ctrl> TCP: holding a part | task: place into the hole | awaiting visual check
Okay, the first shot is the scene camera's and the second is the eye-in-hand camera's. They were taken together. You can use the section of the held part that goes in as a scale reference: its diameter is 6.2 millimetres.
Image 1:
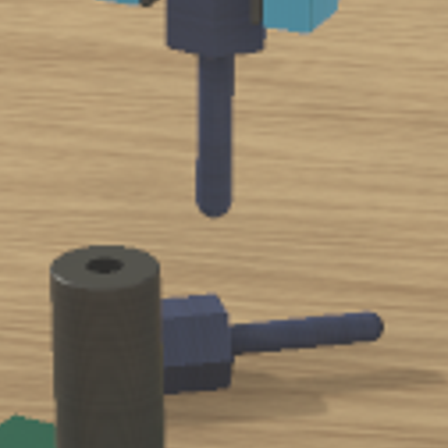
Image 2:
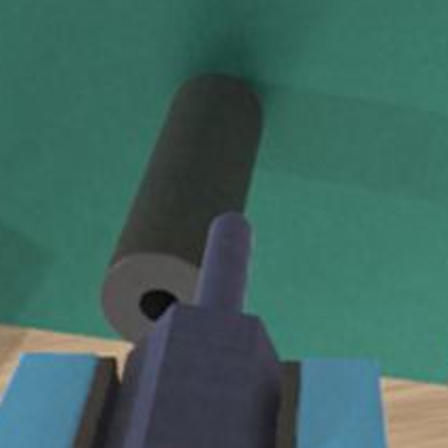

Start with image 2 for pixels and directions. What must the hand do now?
Shift the part 7 mm to the left and 21 mm away from the viewer. Then slide it straight in.
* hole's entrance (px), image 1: (104, 265)
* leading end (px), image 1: (213, 216)
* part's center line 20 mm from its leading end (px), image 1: (215, 109)
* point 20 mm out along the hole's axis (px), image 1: (101, 157)
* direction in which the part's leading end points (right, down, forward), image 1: [0.03, 0.95, 0.31]
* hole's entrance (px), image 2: (160, 306)
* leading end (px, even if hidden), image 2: (233, 224)
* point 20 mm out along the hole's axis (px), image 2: (135, 387)
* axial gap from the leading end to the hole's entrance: 4 mm
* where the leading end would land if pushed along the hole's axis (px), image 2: (237, 208)
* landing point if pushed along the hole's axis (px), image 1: (214, 239)
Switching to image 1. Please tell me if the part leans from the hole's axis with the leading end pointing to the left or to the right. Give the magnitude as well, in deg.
2 degrees left
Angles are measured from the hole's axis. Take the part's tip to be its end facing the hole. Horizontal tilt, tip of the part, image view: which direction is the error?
Left
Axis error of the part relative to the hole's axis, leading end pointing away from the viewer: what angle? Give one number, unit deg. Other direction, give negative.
1
